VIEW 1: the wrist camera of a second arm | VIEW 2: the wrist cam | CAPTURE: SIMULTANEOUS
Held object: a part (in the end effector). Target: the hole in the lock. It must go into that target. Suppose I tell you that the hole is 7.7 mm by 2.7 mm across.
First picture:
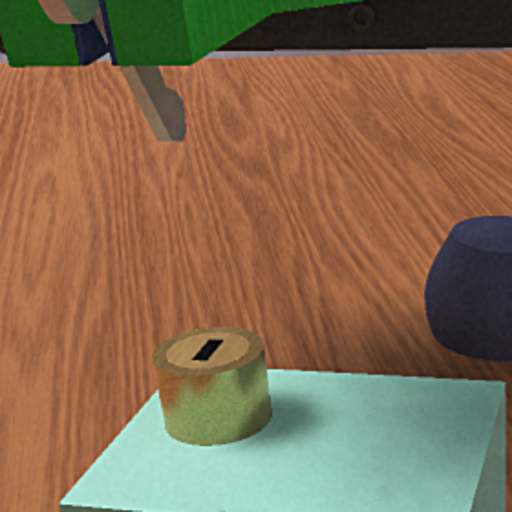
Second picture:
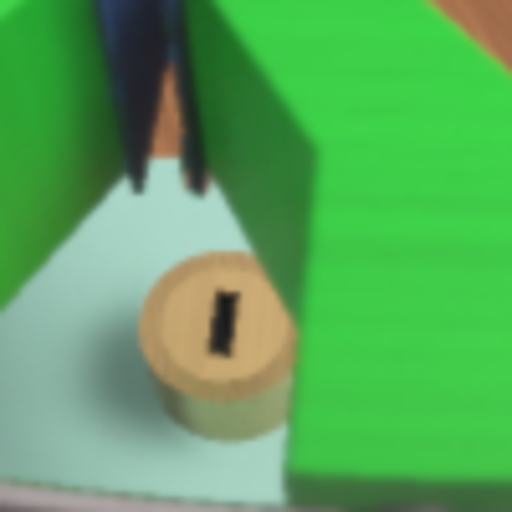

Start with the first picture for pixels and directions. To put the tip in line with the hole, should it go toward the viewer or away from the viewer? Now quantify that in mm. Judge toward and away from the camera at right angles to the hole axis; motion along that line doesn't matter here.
2.8 mm toward
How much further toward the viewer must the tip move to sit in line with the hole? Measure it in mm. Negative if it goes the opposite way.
+2.8
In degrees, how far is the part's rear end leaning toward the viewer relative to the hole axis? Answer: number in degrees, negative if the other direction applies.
+30
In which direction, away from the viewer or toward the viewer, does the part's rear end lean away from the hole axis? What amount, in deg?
30 deg toward
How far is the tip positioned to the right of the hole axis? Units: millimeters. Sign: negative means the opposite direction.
+0.5
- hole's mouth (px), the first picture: (208, 350)
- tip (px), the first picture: (178, 136)
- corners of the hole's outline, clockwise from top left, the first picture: (209, 339), (224, 340), (207, 361), (191, 360)
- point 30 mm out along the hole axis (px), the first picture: (178, 161)
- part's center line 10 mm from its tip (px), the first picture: (152, 84)
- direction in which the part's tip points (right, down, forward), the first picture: [0.19, 0.44, 0.88]
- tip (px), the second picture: (198, 186)
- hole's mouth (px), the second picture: (223, 323)
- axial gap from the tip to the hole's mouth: 32.9 mm
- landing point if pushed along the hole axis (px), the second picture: (227, 347)
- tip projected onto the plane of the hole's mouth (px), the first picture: (210, 342)
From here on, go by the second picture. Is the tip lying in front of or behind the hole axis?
in front
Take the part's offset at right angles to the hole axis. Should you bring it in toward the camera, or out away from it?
Out away from it
